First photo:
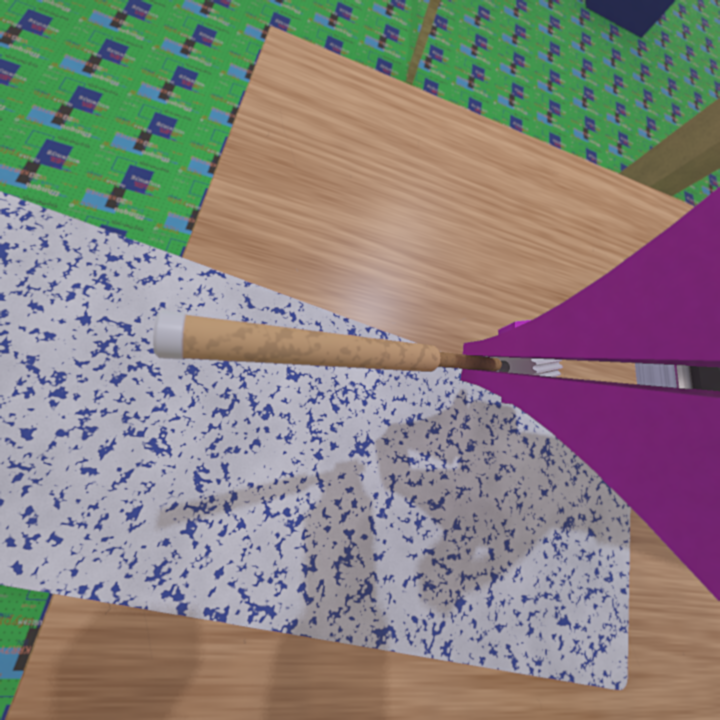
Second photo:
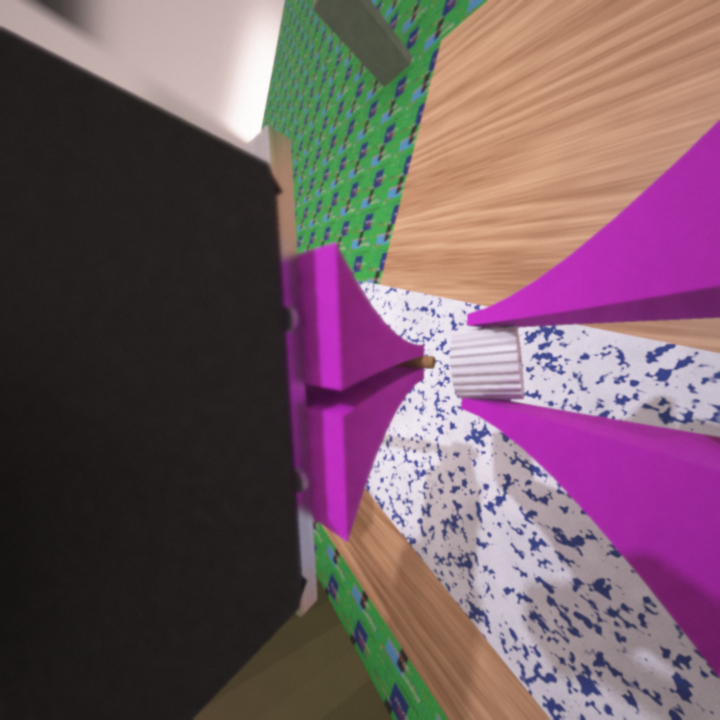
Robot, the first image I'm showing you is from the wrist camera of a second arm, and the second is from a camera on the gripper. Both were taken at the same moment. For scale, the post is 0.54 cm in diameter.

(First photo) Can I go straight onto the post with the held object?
No. Tilt the held object's rear end 8° toward the bottom of the picture, pivoting on its leading end. Shift the held object 0.7 mm toward the top of the picture and 2.3 mm to the near side. Then guide it straight on.
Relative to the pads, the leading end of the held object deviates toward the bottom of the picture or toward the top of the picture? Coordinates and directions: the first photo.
Down
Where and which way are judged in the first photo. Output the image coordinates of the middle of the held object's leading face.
[503, 366]
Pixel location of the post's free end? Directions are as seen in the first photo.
[495, 364]
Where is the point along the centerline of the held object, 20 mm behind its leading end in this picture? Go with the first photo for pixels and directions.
[529, 362]
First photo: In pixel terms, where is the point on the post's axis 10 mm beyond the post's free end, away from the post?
[509, 365]
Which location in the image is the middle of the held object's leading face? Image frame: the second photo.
[459, 365]
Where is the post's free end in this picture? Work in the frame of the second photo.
[434, 362]
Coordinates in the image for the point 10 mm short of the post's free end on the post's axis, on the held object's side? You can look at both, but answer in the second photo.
[459, 364]
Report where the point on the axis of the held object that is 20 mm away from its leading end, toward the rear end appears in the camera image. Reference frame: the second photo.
[518, 360]
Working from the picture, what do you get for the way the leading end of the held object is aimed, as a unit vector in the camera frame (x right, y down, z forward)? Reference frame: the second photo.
[-0.82, 0.08, 0.57]
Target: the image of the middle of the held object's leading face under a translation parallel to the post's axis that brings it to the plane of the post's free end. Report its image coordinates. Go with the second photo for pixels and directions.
[435, 363]
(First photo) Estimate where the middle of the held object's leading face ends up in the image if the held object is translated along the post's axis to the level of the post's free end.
[490, 365]
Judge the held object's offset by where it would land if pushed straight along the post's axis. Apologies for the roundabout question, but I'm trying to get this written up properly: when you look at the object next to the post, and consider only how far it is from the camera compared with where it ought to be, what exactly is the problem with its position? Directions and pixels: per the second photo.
It's too far from the camera
